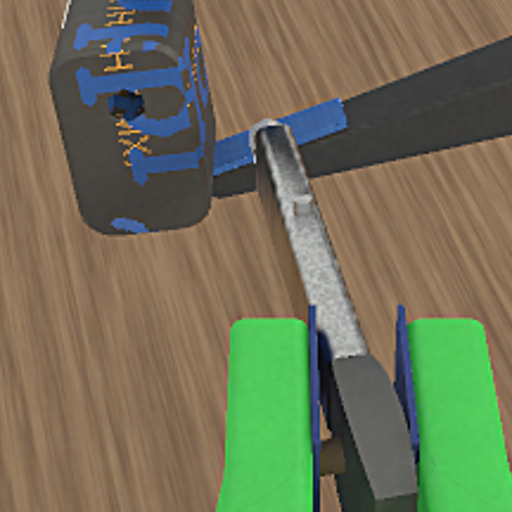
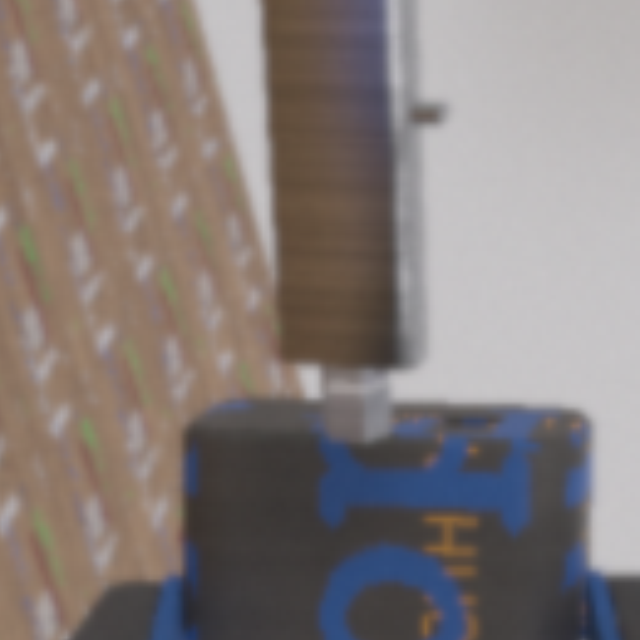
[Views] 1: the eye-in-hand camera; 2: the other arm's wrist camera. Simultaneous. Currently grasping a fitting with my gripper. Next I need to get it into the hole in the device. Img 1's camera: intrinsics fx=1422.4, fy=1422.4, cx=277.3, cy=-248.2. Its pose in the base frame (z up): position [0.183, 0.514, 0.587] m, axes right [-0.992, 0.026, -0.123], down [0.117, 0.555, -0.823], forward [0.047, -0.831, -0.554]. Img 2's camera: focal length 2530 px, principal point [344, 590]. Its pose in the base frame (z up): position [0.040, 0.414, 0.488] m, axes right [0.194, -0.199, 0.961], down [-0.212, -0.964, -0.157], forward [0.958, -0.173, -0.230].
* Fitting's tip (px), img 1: [265, 133]
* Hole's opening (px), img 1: [126, 106]
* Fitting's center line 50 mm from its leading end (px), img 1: [372, 464]
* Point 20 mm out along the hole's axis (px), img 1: [108, 217]
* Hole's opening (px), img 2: [469, 420]
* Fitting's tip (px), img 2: [357, 431]
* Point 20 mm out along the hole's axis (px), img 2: [474, 131]
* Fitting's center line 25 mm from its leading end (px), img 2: [340, 42]
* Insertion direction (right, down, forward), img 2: [-0.01, 0.98, 0.22]
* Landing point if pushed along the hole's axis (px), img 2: [357, 455]
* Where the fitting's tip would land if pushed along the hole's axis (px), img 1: [265, 125]
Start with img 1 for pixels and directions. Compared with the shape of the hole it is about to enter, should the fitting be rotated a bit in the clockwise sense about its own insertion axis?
No
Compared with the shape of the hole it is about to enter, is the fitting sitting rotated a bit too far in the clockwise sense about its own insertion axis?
Yes
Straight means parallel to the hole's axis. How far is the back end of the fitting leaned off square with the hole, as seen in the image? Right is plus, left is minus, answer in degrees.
11°
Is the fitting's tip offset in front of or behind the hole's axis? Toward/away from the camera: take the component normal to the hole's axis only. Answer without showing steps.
Behind
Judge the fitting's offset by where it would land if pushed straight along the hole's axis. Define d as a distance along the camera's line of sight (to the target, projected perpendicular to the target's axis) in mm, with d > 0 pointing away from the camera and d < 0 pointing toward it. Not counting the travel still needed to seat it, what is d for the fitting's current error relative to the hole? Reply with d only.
1.1
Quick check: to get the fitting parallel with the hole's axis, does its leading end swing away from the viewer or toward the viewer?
Toward
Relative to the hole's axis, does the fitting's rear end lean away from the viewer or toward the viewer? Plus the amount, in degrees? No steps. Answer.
Toward, 2°
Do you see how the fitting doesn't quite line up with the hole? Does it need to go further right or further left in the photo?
It needs to go further left.
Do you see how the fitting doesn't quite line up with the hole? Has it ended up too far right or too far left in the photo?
It's ended up too far right.
